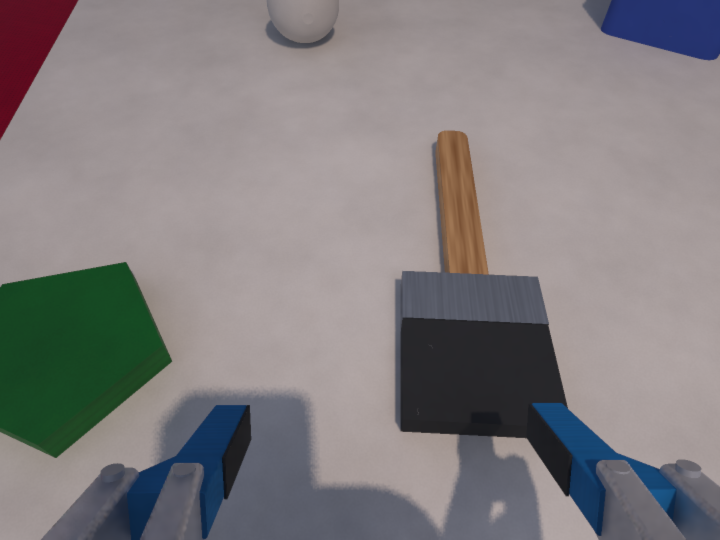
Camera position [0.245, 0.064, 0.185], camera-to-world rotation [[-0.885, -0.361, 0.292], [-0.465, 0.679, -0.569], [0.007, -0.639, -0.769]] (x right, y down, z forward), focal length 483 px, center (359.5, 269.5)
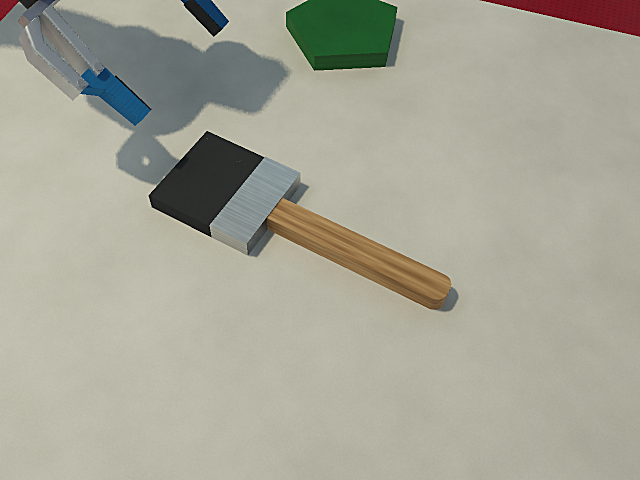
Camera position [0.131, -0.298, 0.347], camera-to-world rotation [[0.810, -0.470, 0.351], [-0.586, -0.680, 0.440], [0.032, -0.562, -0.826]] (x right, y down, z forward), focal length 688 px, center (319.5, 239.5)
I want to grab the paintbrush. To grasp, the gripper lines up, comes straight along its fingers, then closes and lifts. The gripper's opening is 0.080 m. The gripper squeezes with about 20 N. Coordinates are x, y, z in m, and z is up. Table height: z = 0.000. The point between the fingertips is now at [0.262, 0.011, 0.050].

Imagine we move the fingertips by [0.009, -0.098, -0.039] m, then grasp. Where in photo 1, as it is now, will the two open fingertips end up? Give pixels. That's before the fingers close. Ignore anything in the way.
[371, 267] and [540, 267]

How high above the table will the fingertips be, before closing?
0.011 m

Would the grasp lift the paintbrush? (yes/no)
yes

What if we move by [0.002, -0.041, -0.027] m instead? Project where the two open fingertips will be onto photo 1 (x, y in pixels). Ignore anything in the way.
[321, 356] and [530, 355]

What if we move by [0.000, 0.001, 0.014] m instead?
[239, 405] and [539, 403]
